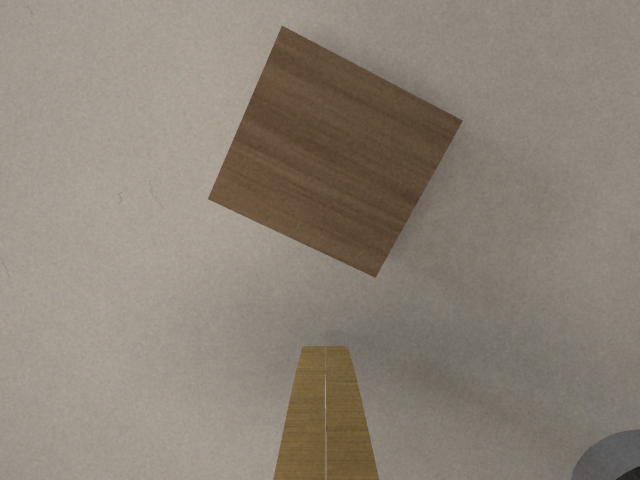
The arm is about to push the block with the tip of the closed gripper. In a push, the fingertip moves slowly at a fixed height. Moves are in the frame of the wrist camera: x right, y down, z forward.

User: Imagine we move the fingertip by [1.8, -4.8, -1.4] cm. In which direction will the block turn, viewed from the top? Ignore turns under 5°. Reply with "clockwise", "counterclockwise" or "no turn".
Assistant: counterclockwise
